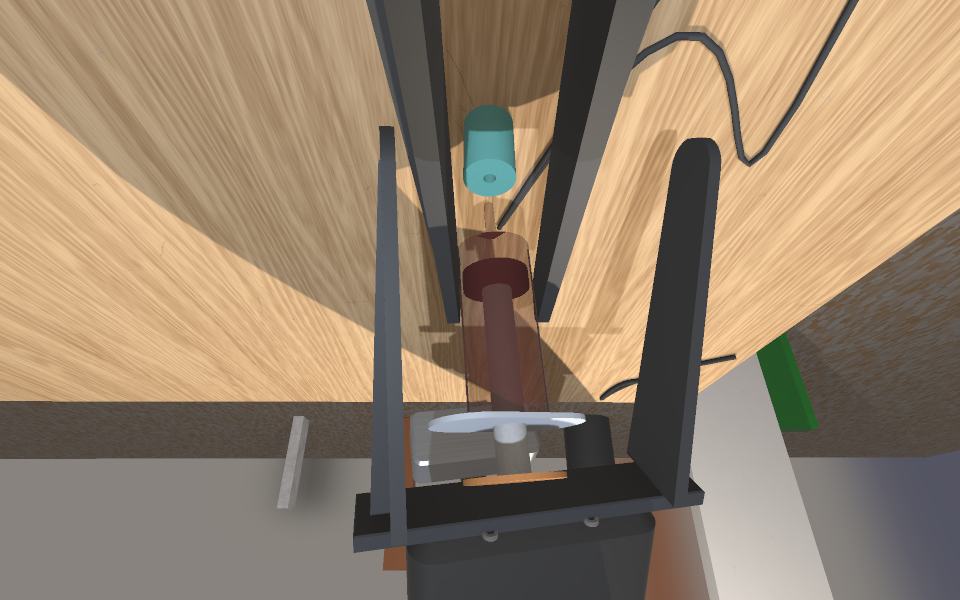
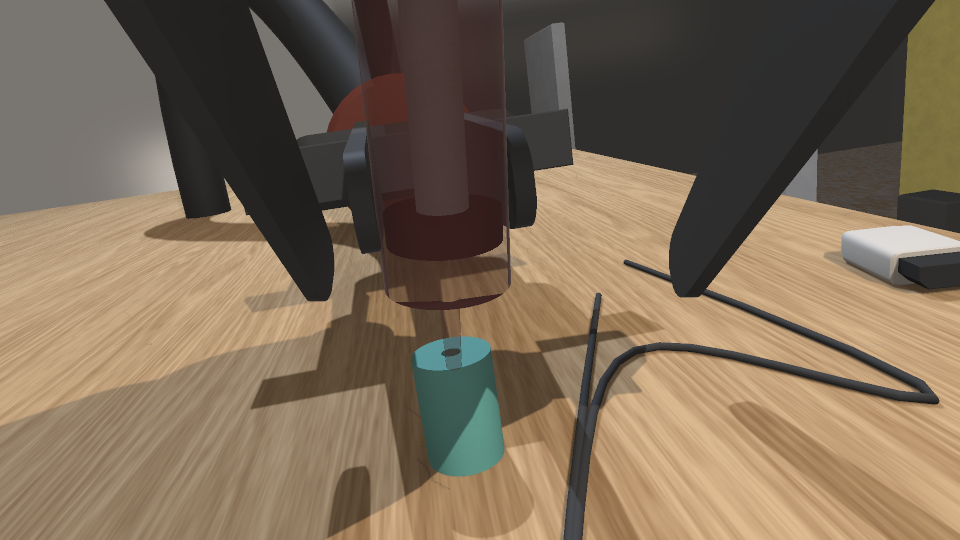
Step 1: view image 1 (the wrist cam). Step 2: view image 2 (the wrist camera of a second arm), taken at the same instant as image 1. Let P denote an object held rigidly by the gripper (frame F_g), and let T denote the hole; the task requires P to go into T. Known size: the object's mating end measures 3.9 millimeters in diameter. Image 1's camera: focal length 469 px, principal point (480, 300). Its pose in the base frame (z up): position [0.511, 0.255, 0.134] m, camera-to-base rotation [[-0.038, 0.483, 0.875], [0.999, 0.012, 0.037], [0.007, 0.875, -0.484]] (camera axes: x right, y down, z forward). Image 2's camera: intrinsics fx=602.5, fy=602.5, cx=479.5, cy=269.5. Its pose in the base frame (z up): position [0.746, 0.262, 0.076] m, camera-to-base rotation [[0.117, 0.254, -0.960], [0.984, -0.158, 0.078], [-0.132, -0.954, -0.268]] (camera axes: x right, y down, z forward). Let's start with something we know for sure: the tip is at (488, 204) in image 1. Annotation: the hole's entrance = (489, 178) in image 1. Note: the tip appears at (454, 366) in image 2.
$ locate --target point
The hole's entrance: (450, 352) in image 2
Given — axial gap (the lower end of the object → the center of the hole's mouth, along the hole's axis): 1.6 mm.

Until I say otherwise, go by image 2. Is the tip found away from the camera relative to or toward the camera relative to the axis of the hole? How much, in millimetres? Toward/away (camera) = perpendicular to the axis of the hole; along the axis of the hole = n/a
Toward, 10.9 mm
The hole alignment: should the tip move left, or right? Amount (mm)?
Left, 0.2 mm
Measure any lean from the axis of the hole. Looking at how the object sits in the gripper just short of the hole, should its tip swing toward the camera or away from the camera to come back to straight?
Its tip should swing 6° toward the camera.
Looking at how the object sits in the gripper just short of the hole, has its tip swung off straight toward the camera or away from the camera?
Its tip has swung 6° away from the camera.
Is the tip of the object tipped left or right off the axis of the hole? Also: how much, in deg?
Left, 4 degrees
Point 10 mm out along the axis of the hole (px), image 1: (490, 202)
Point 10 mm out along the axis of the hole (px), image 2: (443, 308)
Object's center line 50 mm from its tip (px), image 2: (435, 105)
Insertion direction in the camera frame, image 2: [0.13, 0.95, 0.27]
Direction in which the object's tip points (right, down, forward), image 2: [0.05, 0.93, 0.36]
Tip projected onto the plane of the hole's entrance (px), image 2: (455, 373)
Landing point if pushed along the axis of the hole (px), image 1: (488, 200)
